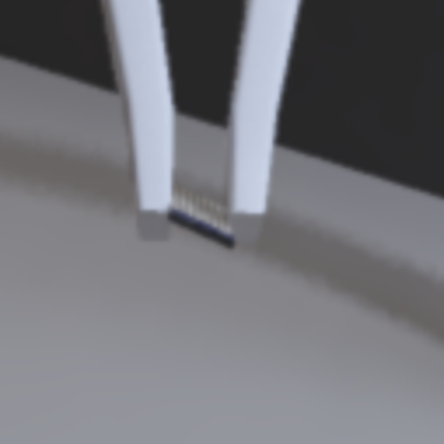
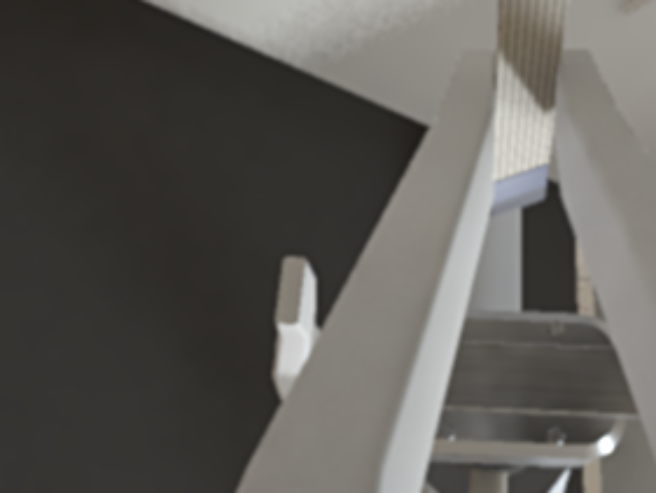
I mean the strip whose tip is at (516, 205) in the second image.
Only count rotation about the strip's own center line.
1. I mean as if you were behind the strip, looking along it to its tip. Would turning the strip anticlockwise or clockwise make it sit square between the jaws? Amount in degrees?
clockwise, 23°

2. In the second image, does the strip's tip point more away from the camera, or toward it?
away
